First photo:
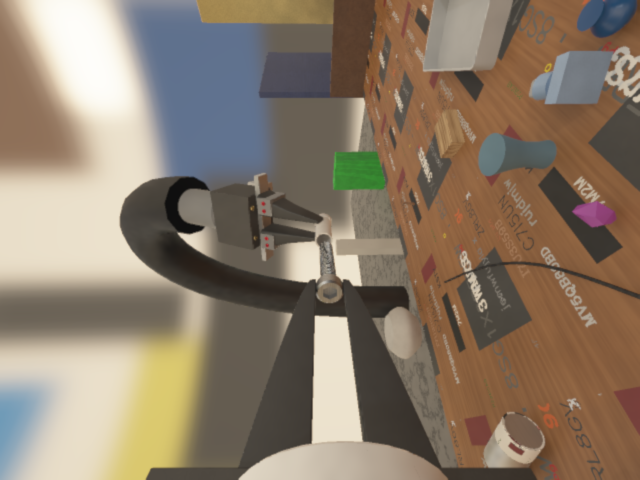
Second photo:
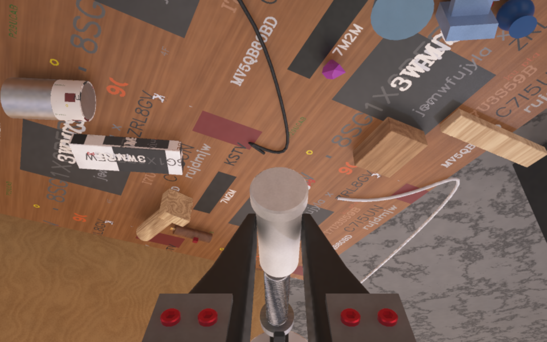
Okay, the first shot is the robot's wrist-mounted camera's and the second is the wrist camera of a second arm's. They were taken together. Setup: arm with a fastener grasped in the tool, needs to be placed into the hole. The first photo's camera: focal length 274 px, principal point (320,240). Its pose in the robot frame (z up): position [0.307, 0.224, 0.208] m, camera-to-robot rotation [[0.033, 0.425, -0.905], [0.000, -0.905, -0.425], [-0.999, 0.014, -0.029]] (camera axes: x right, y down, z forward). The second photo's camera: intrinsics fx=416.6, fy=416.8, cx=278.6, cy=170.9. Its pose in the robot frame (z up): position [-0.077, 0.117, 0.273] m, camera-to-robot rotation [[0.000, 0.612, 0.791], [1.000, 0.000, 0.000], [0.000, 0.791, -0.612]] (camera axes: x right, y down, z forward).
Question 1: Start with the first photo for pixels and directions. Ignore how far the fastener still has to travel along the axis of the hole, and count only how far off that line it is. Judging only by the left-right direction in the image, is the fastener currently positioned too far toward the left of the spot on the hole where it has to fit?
No

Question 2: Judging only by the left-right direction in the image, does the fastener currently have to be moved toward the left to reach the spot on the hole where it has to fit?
Yes

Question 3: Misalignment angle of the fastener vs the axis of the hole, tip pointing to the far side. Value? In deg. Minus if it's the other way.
0
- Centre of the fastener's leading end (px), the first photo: (325,247)
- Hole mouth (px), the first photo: (323,240)
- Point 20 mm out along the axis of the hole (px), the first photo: (324,250)
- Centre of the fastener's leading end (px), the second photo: (277,268)
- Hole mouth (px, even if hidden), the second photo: (279,259)
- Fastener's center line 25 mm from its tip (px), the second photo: (277,291)
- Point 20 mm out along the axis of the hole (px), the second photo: (279,280)
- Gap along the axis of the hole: 11.4 mm
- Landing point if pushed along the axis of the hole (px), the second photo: (276,255)
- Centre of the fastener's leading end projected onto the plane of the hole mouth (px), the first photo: (325,241)
